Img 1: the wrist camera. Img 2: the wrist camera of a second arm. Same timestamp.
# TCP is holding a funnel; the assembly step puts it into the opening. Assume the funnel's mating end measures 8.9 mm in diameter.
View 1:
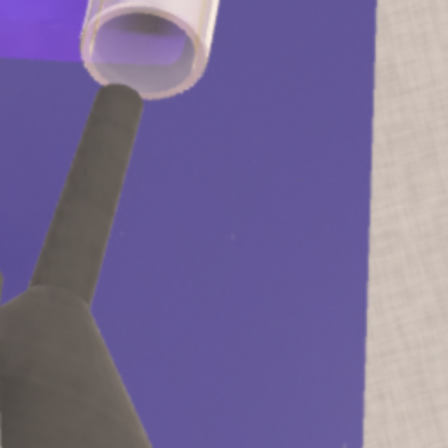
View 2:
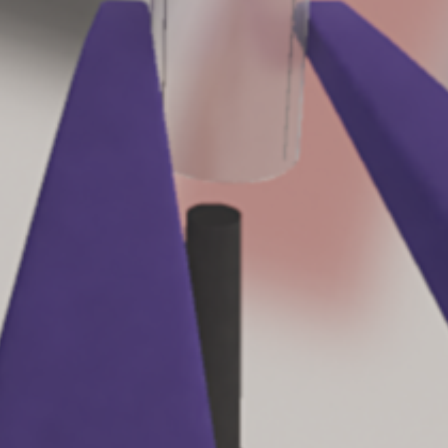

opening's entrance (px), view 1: (142,55)
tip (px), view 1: (119,101)
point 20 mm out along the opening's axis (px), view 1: (118,168)
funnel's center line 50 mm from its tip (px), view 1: (25,405)
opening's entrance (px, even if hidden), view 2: (223,150)
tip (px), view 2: (214,213)
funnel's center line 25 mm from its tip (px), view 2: (209,388)
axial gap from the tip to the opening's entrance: 7.9 mm
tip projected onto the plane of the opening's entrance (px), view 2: (216,157)
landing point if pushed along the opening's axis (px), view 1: (128,58)
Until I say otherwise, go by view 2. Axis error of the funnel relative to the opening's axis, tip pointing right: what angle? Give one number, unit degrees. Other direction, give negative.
0
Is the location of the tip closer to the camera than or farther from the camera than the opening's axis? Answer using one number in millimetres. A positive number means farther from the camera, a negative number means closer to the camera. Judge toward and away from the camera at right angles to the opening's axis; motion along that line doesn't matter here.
-2.0
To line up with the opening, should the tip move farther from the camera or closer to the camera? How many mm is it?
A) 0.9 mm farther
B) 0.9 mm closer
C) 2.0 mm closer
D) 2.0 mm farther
D
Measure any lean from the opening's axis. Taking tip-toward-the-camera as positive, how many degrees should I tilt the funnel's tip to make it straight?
4 degrees
